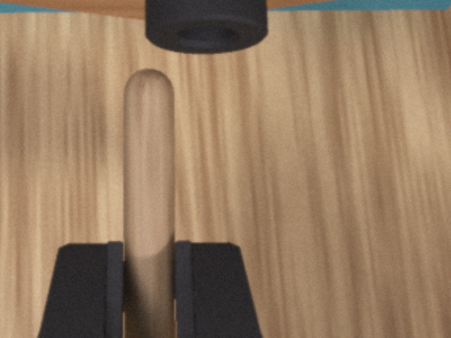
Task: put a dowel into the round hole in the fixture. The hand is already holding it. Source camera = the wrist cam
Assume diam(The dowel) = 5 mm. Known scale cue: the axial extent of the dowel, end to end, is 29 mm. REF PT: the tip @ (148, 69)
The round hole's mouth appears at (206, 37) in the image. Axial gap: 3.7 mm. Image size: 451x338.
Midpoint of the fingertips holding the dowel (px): (149, 258)
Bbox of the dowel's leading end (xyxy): [137, 67, 160, 70]
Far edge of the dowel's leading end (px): (149, 67)
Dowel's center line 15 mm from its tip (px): (149, 223)
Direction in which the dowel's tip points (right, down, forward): [0.00, -1.00, 0.06]
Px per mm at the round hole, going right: 9.8
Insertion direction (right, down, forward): [-0.01, -0.91, 0.42]
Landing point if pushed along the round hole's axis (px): (148, 32)
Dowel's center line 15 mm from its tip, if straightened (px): (149, 226)
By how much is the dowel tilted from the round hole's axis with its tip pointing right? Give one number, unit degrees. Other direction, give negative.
1
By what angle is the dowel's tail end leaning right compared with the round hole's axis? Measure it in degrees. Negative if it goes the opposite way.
-1
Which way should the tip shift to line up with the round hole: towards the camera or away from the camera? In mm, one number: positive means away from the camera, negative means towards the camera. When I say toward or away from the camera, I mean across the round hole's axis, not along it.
2
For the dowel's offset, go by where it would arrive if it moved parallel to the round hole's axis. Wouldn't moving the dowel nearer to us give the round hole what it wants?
No
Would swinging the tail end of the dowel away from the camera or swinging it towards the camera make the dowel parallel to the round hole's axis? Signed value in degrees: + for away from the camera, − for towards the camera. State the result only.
-22
